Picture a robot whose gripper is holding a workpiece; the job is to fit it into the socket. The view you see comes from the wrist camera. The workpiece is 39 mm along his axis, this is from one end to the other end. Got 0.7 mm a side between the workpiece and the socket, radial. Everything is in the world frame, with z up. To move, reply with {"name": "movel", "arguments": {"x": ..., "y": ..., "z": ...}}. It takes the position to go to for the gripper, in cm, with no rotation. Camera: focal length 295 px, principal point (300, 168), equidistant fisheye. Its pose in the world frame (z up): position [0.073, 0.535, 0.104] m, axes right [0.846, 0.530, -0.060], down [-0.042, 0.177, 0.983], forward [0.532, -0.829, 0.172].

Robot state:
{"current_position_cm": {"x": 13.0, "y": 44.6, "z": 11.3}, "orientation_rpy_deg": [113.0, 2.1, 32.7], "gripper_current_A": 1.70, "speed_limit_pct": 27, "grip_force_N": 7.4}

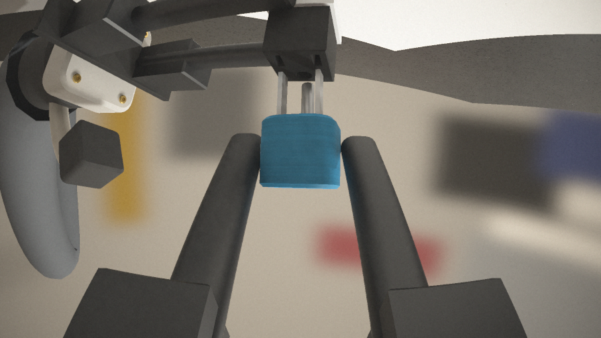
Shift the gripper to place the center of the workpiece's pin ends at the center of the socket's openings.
{"name": "movel", "arguments": {"x": 12.6, "y": 45.0, "z": 11.0}}
